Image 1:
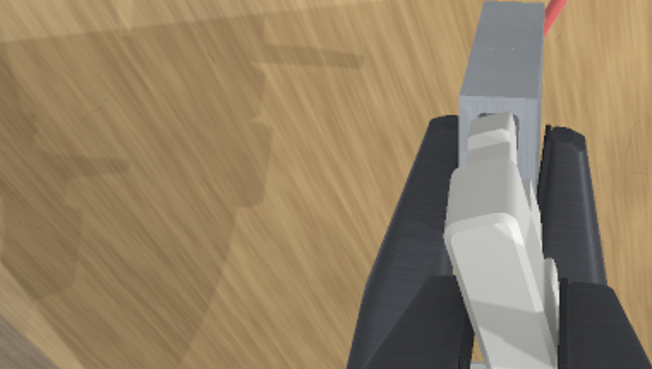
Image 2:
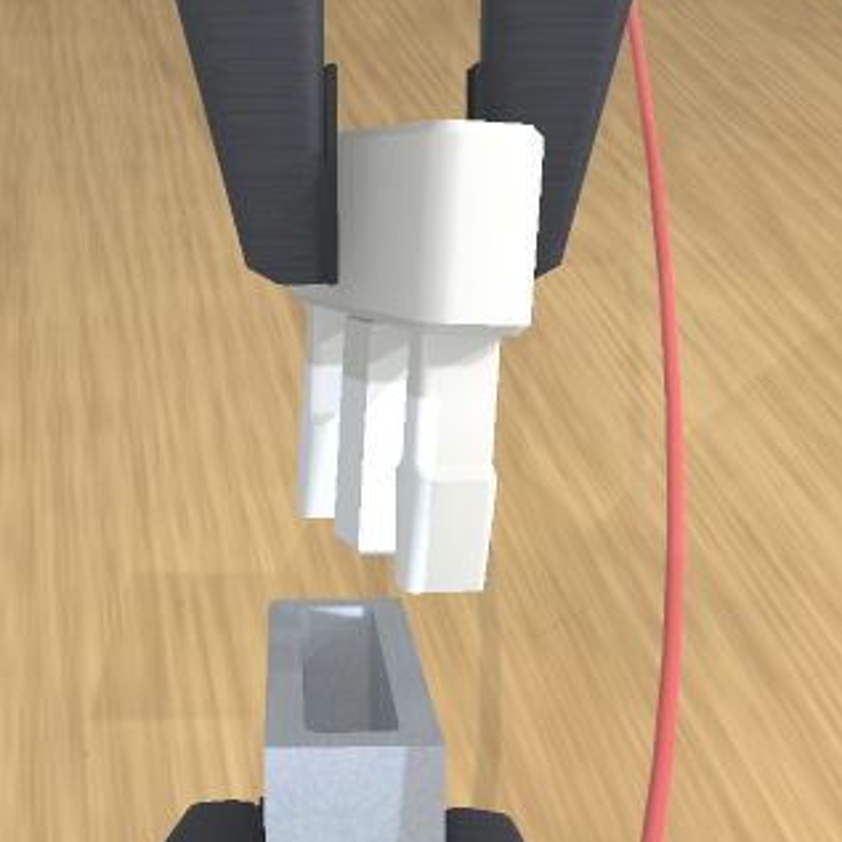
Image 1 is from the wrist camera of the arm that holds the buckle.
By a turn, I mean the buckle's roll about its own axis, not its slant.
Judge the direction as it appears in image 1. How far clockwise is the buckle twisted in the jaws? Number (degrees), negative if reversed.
-16
